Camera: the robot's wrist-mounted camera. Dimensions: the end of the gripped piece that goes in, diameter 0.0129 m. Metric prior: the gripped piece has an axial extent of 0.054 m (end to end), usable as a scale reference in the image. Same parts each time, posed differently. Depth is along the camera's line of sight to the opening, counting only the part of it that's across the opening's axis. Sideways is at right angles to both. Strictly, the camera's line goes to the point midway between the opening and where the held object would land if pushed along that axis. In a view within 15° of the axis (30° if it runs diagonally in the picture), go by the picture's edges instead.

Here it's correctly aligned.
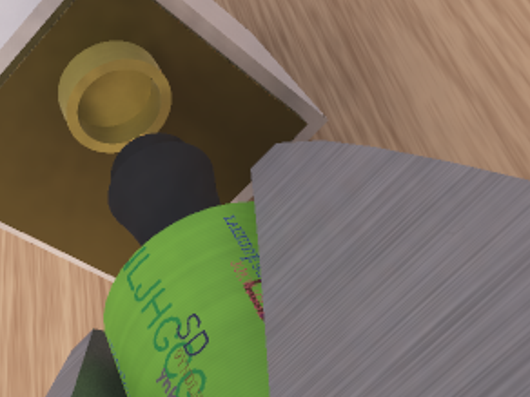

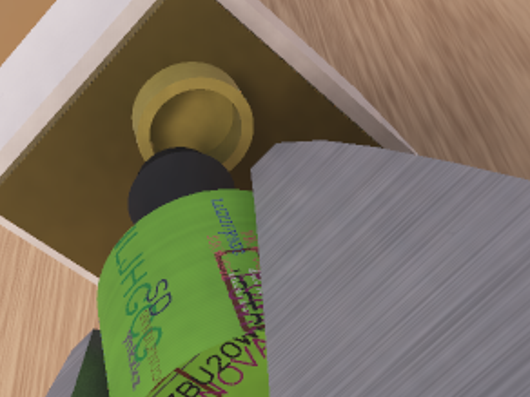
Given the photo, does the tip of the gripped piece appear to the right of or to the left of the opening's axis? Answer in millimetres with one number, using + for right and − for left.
-5.8
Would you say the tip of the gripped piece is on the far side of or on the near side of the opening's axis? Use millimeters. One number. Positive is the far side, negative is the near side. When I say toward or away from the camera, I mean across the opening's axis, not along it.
5.4

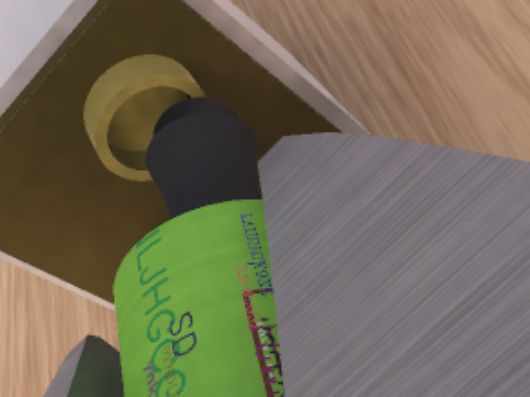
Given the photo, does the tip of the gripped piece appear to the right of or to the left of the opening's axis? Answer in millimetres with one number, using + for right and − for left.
5.2
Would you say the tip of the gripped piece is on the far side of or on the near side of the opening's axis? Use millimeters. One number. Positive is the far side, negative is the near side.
2.8

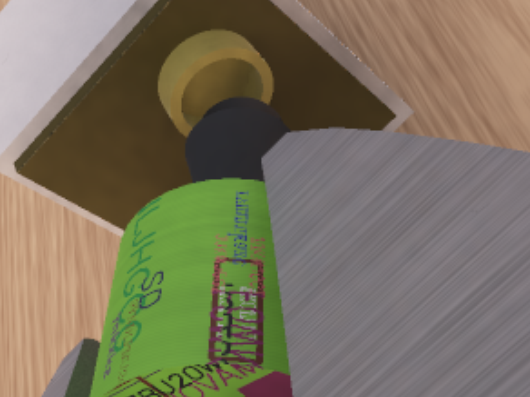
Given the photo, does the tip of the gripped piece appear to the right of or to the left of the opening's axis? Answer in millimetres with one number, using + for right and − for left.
-0.6
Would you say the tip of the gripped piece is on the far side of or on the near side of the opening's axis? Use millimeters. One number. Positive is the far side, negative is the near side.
-3.5

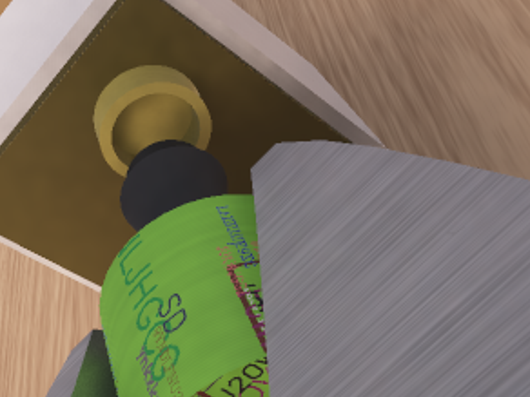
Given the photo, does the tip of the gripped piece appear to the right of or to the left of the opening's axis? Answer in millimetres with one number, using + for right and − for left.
-1.0
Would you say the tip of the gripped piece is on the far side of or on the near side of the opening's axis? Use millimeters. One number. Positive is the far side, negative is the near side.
2.4
